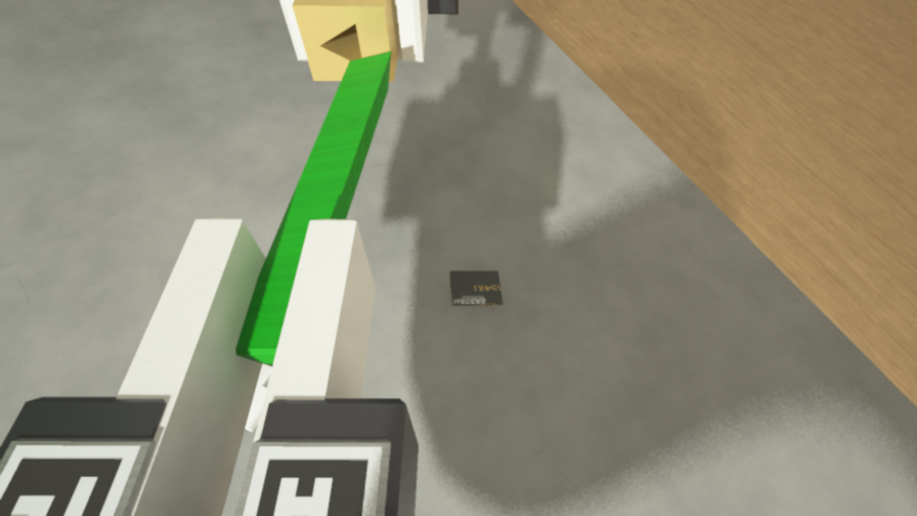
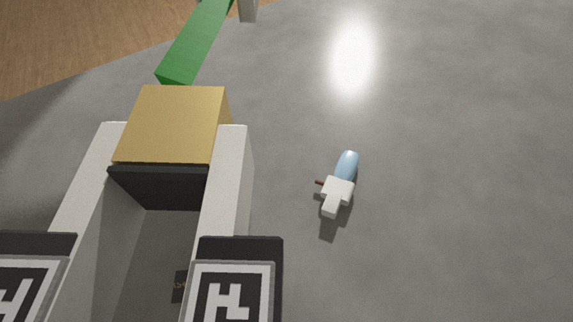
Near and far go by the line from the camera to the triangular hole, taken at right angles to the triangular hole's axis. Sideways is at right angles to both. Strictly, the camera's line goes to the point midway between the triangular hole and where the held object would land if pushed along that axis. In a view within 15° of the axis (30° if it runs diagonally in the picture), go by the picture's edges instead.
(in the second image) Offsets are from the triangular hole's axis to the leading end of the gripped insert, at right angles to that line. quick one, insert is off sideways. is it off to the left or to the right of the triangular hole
to the left

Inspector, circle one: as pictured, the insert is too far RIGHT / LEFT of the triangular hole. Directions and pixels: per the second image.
Left

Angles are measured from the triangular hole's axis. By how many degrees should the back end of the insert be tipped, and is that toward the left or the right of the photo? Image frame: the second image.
7°, toward the left.

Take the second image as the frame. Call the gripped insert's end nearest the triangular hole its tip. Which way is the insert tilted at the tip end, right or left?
Left

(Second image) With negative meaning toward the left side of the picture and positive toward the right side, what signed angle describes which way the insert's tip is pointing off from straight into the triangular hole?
-7°
